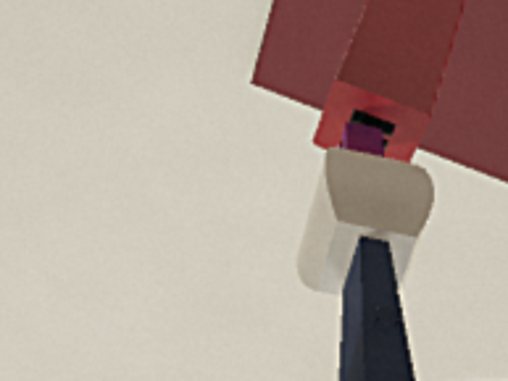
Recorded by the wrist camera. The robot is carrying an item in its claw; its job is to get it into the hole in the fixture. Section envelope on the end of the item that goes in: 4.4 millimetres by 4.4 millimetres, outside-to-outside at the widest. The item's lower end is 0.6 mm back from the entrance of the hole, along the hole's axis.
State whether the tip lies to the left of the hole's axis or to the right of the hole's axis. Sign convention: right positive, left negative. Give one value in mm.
-1.3
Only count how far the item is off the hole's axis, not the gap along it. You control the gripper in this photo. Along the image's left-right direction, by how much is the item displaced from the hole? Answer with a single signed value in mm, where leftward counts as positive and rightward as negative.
+1.3 mm
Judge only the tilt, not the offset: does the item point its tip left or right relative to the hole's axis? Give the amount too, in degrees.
11.7° left
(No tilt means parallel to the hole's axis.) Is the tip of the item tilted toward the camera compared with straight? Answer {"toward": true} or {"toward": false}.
{"toward": false}
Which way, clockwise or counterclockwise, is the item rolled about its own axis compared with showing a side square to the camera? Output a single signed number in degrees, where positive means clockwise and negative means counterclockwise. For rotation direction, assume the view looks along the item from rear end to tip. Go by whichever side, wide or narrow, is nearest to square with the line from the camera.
17.3
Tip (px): (358, 130)
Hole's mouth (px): (369, 130)
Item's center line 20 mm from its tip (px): (363, 228)
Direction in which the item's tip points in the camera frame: [0.03, -0.47, 0.88]
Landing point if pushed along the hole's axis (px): (359, 127)
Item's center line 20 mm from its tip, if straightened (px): (311, 257)
